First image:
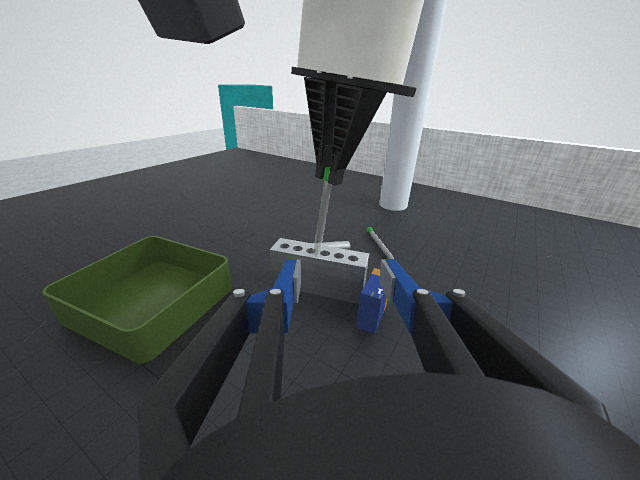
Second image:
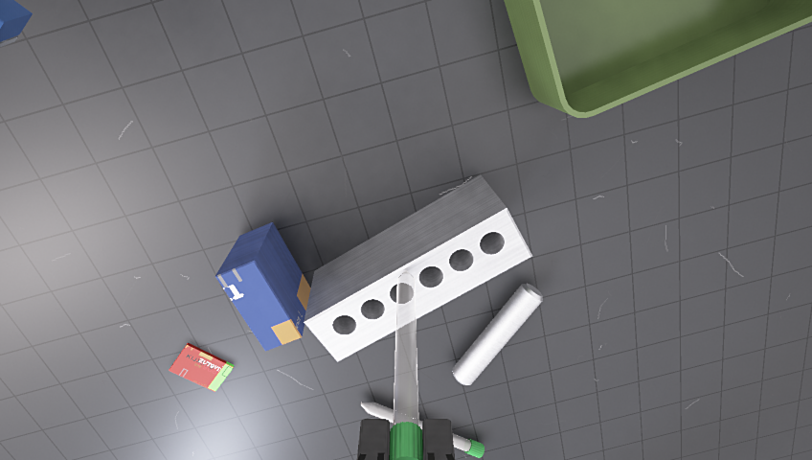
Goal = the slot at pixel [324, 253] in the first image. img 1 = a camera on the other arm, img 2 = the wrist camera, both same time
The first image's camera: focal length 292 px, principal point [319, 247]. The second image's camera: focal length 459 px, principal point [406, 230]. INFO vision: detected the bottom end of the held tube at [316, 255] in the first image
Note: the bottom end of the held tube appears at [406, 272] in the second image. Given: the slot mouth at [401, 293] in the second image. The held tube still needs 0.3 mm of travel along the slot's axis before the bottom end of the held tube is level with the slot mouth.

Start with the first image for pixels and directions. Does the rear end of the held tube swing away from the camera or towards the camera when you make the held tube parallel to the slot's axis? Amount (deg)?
0°
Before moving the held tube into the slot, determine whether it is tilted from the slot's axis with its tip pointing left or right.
left
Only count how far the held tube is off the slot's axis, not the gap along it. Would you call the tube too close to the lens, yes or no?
Yes
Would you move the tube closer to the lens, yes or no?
No
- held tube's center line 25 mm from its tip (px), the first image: [319, 236]
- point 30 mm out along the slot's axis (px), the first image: [325, 229]
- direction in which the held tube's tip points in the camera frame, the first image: [-0.14, 0.85, 0.51]
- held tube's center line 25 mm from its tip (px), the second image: [406, 304]
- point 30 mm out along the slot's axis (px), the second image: [406, 330]
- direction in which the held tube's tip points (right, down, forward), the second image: [0.00, -0.47, 0.88]
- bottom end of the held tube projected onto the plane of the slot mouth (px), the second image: [405, 271]
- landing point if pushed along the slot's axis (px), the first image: [316, 256]
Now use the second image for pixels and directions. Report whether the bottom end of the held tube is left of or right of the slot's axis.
right
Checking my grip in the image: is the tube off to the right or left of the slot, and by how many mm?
Right, 3.6 mm
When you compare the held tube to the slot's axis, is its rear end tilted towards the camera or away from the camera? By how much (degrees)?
away, 4°
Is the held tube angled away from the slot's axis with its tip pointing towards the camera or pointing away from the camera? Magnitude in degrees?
towards, 4°
